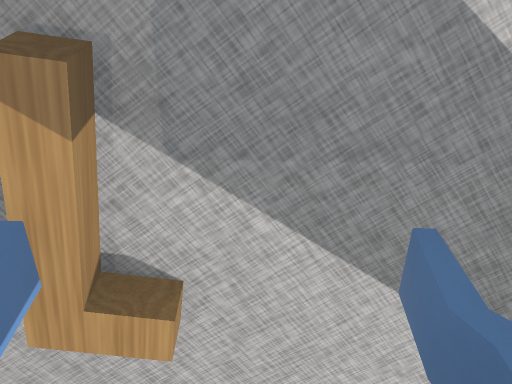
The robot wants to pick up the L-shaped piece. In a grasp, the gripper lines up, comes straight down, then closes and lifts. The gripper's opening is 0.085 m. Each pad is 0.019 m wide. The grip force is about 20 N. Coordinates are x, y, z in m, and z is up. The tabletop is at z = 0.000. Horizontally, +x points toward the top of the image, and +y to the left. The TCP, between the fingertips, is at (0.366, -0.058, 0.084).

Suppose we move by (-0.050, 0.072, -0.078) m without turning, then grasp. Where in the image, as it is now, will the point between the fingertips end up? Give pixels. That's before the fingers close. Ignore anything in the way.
(68, 232)

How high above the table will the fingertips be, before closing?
0.006 m

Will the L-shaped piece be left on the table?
No.

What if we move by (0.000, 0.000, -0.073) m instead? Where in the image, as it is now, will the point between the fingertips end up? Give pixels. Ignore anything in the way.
(235, 129)

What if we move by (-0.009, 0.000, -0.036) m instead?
(229, 205)

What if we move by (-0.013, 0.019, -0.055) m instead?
(177, 185)

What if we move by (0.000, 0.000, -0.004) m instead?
(219, 247)
